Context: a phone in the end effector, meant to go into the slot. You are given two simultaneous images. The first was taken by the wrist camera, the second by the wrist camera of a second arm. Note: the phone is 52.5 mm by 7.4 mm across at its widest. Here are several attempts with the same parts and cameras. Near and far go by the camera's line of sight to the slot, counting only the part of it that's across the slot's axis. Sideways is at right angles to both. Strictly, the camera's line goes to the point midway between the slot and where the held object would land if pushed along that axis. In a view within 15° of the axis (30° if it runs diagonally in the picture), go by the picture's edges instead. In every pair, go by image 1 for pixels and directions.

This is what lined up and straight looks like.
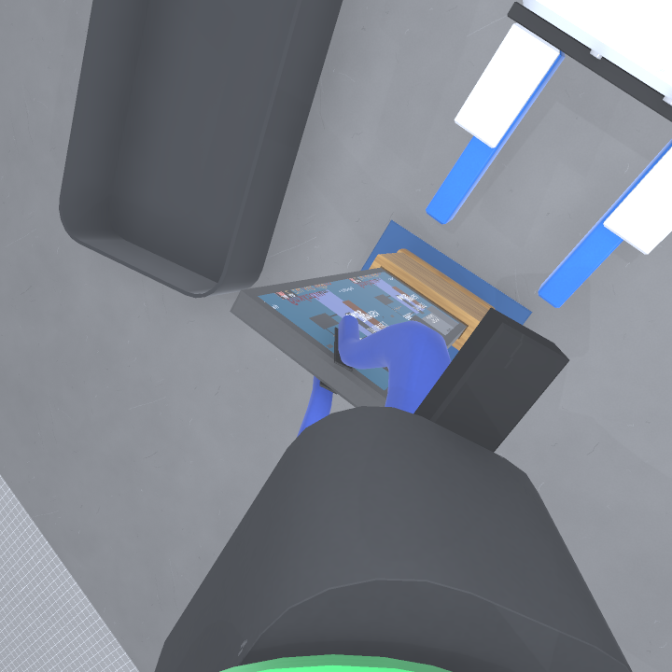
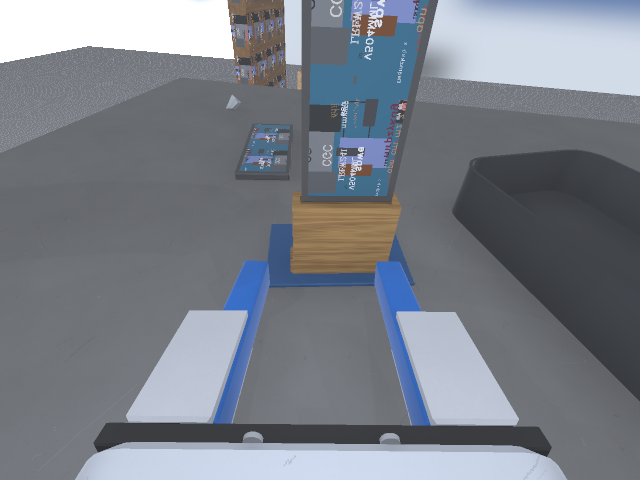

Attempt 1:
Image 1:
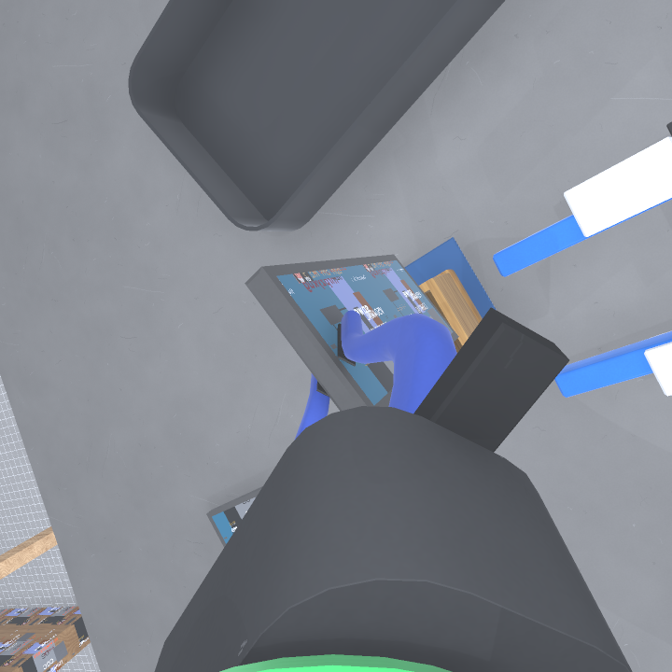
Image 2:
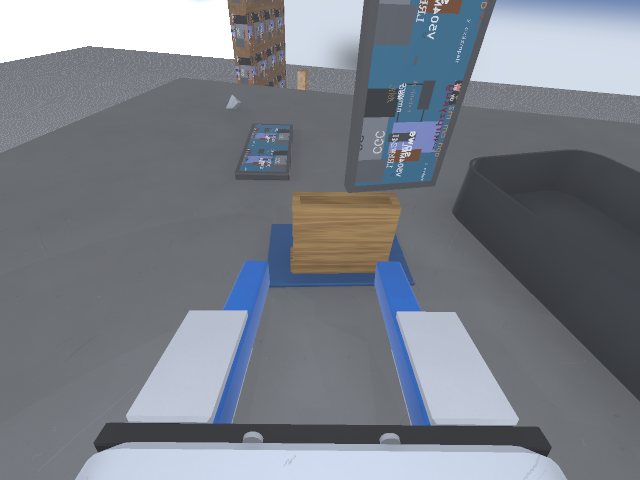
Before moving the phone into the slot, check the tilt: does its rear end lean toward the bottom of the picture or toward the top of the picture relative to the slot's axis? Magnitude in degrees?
0°
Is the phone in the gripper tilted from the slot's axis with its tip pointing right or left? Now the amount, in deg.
0°
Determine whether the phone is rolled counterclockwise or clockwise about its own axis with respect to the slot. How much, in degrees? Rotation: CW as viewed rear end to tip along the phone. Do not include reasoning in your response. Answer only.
8° counterclockwise

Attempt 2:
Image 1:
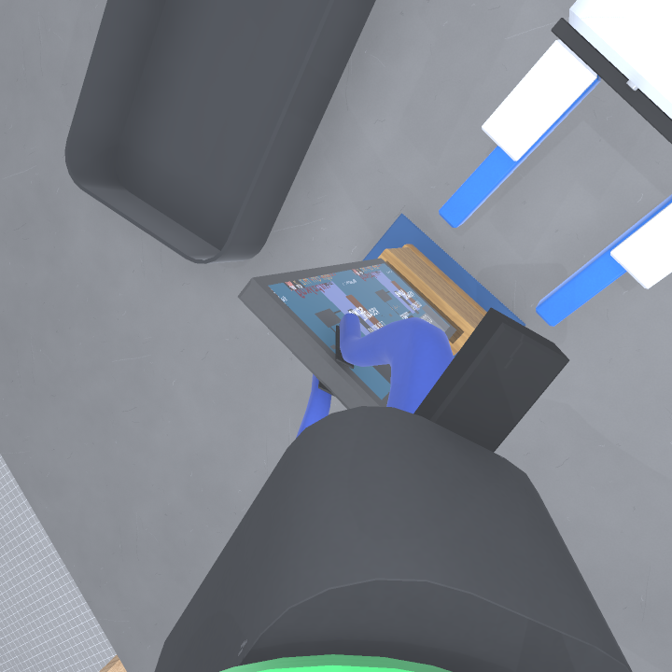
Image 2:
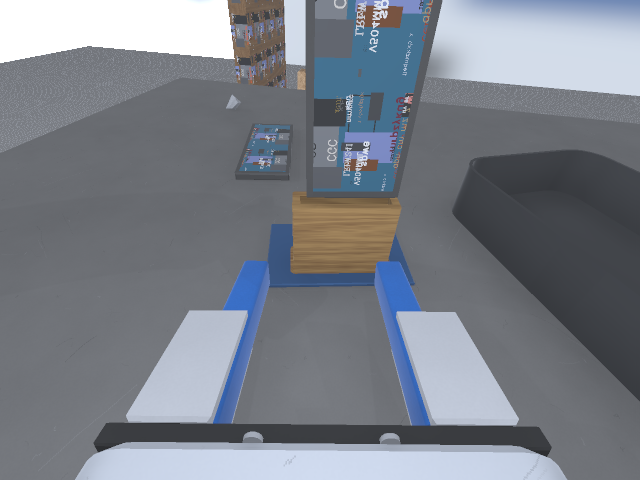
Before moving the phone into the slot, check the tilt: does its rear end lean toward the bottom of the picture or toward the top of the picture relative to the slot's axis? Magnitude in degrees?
0°
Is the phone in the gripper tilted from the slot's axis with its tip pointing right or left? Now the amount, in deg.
1° left
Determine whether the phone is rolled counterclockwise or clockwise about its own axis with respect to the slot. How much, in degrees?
1° clockwise

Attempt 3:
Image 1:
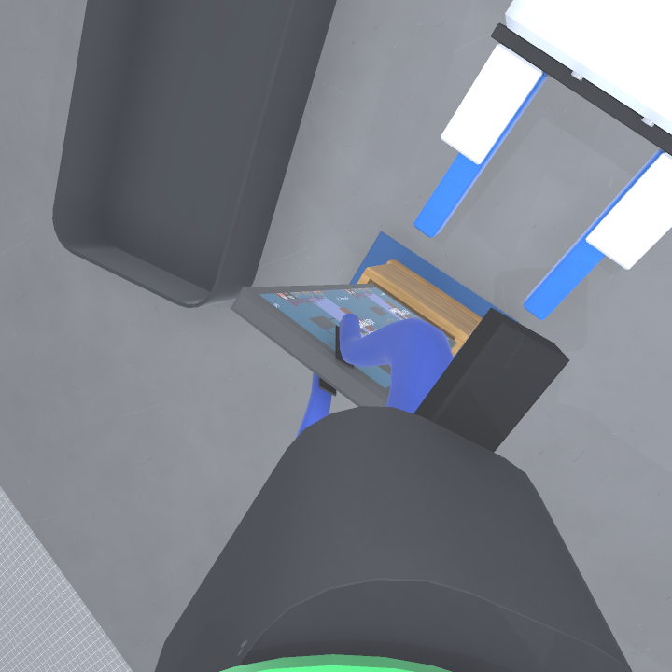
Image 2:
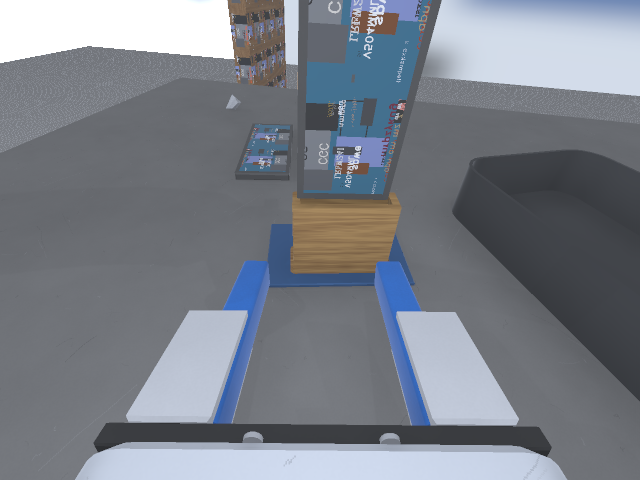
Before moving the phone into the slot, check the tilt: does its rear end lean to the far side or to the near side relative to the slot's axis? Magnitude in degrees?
4° to the near side
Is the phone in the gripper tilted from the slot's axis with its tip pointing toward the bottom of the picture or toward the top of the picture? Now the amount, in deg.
3° down
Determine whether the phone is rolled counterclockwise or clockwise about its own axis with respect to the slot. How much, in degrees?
0°

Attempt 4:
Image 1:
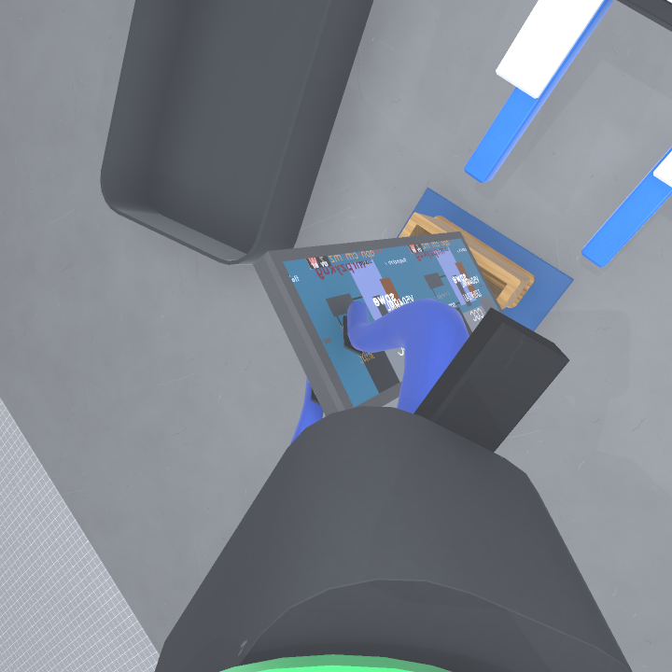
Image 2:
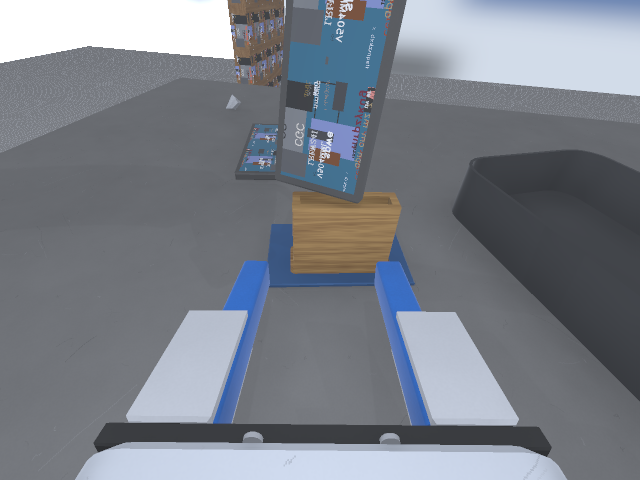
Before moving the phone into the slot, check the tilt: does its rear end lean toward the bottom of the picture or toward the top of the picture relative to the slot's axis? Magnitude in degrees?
5° down
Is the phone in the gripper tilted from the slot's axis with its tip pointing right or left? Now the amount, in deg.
10° right
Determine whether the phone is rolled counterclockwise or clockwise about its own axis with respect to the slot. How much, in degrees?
27° clockwise
